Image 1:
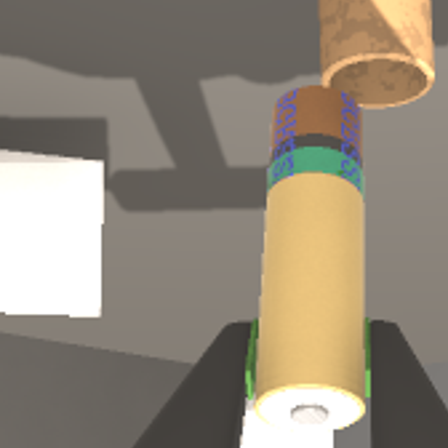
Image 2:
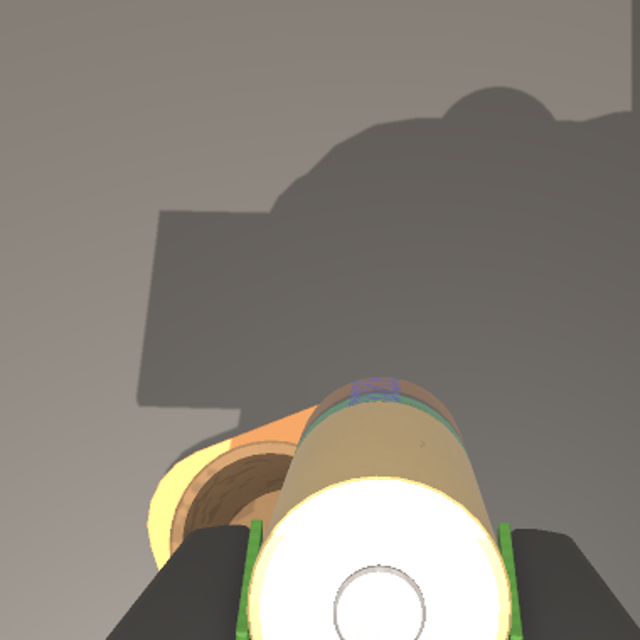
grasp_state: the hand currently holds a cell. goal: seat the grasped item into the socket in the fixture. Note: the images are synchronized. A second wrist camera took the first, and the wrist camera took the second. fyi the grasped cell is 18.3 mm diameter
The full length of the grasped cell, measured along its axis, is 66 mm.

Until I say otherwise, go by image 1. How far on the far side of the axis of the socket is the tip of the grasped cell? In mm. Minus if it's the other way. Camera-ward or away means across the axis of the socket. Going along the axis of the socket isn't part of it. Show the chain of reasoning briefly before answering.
Tip at x=317, y=116, socket at x=378, y=83
Gap along the axis ≈ 2.7 mm
Pushed straight in, it lands at x=317, y=104
Its miss has a component of 19.8 px away from the camera
Scale that way ≈ 2.32 px/mm
Offset = 19.8 / 2.32 = 8.5 mm
Final answer: 8.5
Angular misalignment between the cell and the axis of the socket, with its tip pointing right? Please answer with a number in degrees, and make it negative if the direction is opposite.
2
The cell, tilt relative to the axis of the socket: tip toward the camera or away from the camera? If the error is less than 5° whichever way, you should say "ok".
Away
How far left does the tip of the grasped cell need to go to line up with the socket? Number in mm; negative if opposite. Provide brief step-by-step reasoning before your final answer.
Tip at x=317, y=116, socket at x=378, y=83
Gap along the axis ≈ 2.7 mm
Pushed straight in, it lands at x=317, y=104
Its miss has a component of 61.7 px left
Scale that way ≈ 5.04 px/mm
Offset = 61.7 / 5.04 = 12.2 mm
Final answer: -12.2
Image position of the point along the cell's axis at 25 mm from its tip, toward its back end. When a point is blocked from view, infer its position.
x=315, y=216
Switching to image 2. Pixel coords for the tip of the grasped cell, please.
x=381, y=460
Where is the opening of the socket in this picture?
x=269, y=540
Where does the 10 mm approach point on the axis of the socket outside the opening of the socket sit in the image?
x=259, y=530
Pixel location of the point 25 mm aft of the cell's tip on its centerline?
x=380, y=502
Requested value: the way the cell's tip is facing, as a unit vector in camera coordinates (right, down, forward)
[0.01, -0.02, 1.00]
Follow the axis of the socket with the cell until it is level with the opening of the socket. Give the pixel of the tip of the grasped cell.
x=381, y=463
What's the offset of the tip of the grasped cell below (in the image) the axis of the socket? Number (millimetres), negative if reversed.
-8.3
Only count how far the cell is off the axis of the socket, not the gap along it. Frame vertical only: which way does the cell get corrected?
Toward the bottom
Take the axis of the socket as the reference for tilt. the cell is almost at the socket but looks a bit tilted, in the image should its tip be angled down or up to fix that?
its tip should be angled down.
